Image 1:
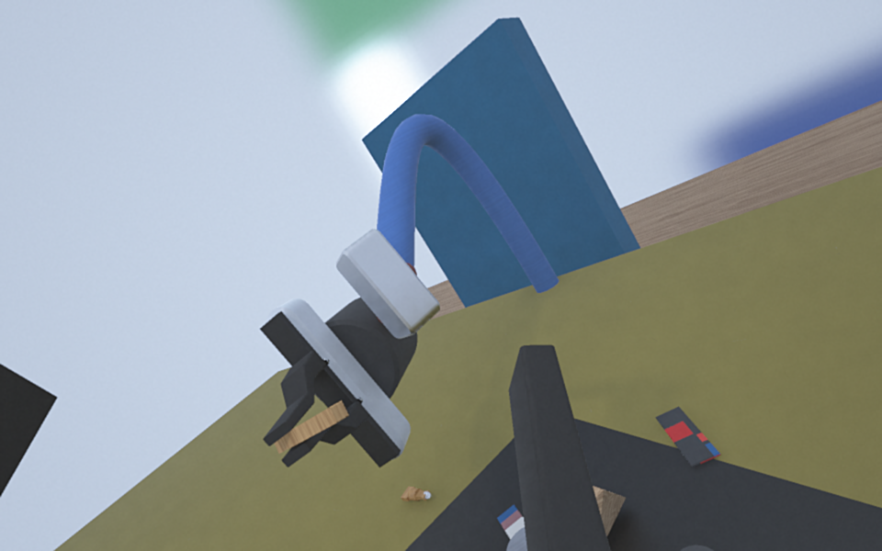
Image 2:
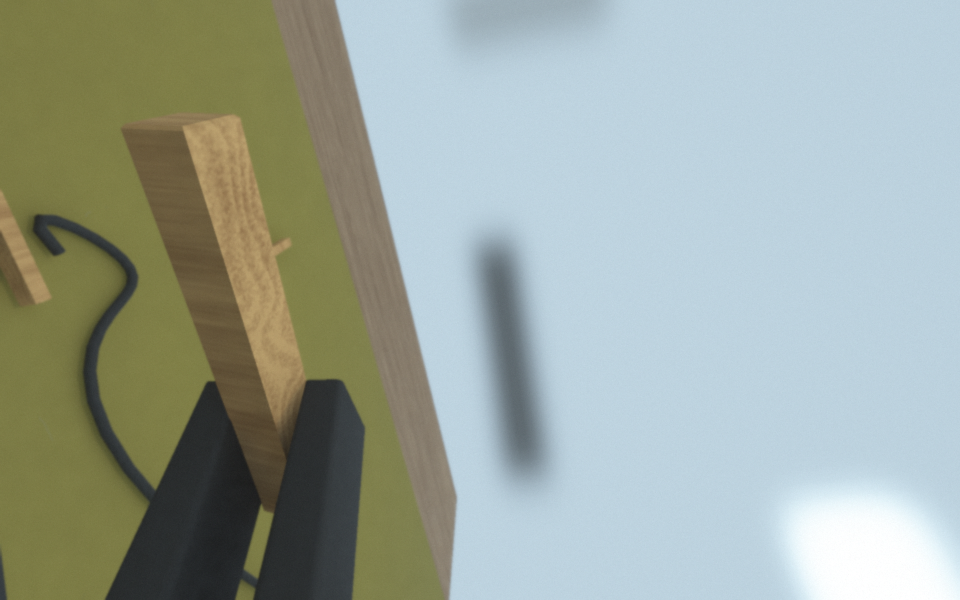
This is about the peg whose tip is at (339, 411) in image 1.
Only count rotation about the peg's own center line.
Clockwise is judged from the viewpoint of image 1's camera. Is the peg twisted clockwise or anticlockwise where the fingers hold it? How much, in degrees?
Clockwise, 16 degrees
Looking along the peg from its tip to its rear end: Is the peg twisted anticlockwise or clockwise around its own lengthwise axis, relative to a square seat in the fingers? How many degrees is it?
Clockwise, 16 degrees
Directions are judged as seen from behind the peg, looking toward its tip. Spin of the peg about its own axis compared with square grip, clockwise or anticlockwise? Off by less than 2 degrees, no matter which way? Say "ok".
Anticlockwise
